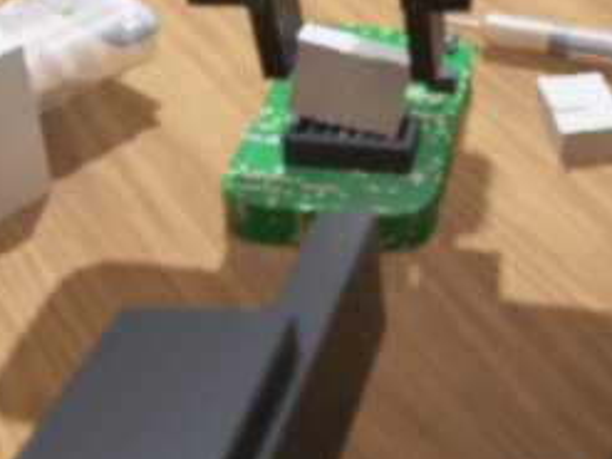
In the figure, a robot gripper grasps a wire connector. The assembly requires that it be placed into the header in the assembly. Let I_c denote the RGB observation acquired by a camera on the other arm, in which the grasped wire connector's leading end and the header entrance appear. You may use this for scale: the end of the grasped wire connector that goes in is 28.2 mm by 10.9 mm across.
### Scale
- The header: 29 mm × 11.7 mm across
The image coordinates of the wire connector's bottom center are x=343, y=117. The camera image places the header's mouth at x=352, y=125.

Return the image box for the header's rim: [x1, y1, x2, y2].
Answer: [291, 108, 411, 142]

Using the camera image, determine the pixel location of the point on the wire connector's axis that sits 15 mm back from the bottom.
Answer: x=357, y=64

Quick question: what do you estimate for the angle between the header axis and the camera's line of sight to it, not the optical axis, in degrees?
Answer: 55

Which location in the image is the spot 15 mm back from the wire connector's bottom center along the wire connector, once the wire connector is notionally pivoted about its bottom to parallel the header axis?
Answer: x=342, y=68

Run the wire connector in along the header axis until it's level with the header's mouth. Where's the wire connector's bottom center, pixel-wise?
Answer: x=344, y=138

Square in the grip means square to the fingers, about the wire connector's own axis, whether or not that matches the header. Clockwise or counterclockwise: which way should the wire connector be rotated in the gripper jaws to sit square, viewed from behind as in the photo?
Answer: Clockwise

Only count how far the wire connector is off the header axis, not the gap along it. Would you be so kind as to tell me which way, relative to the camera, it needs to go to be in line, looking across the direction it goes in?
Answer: Away from the camera

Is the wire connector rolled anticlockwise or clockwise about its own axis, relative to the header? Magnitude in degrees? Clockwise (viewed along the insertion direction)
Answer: 3° anticlockwise

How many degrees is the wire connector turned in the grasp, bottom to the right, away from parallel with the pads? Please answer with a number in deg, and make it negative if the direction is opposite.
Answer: -15

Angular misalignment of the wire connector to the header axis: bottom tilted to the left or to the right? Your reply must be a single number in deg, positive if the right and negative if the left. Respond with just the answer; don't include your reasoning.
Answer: -14

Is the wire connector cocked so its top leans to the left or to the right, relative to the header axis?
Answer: Right

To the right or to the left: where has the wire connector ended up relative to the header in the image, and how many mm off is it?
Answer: To the left, 2.2 mm

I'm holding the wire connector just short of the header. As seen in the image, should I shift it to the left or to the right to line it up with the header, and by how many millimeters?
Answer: To the right, 2.2 mm

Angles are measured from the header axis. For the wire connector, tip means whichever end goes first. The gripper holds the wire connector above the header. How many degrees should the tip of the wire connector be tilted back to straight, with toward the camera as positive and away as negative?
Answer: -12°

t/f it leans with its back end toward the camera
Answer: false
